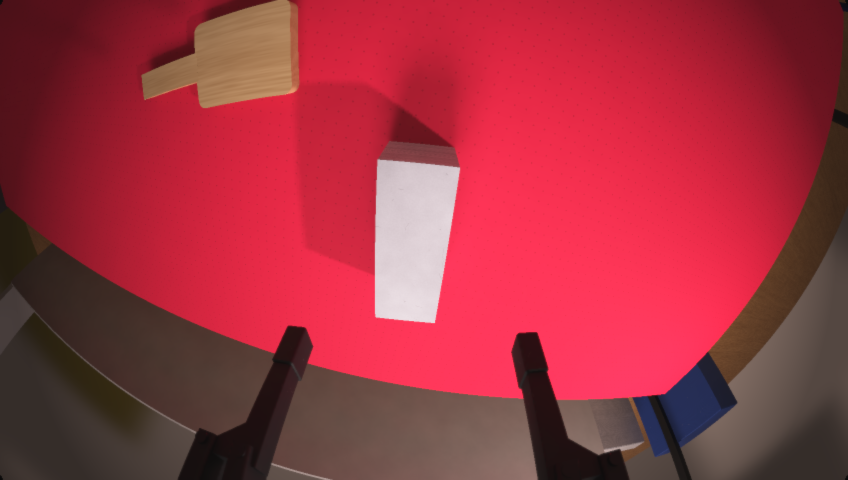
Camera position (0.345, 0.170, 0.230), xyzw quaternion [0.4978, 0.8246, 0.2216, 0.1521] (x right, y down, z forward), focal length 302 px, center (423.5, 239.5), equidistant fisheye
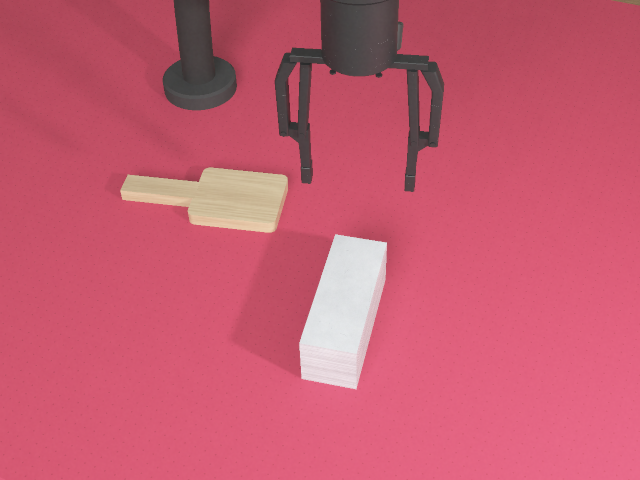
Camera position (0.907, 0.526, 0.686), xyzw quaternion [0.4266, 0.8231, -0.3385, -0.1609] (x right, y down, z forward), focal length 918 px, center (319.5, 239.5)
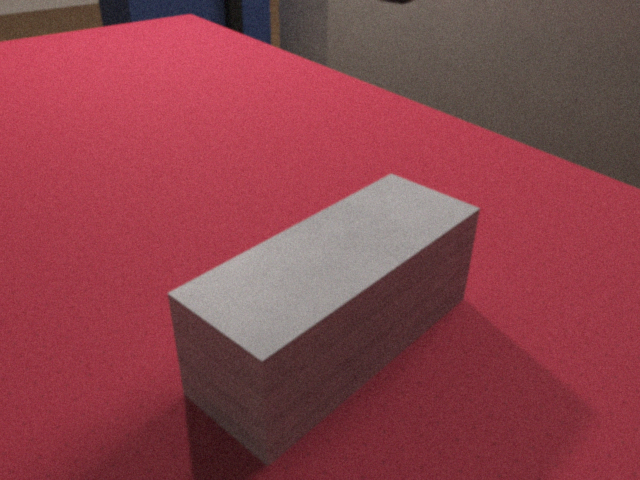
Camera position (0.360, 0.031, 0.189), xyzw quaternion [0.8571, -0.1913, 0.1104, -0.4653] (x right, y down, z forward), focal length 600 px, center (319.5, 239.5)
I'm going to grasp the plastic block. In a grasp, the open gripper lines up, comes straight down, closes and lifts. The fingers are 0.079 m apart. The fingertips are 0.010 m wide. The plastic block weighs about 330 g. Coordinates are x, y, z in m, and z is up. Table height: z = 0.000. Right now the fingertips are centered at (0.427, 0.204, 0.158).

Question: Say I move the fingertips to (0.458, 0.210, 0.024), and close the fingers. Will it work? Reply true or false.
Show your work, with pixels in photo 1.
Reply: Open fingertips: (362, 233) and (461, 234)
Their height above the table: 0.024 m
Way in: clear.
The fingers overlap it by 0.029 m from their tips.
Width at the pads: 0.051 m
Once gripped, the pads press on it about 5° from head-on.
Weight: about 330 g
Center of mass: (412, 236), 0.001 m horizontally from the middle of where it's gripped
The pads can hold that.
Answer: true

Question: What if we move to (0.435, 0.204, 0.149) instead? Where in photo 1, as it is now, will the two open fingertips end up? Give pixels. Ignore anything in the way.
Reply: (312, 331) and (497, 336)

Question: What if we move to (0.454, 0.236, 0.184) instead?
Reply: (354, 440) and (538, 438)

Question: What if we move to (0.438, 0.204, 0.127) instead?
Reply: (324, 302) and (487, 306)

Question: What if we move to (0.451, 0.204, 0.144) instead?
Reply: (309, 341) and (476, 348)
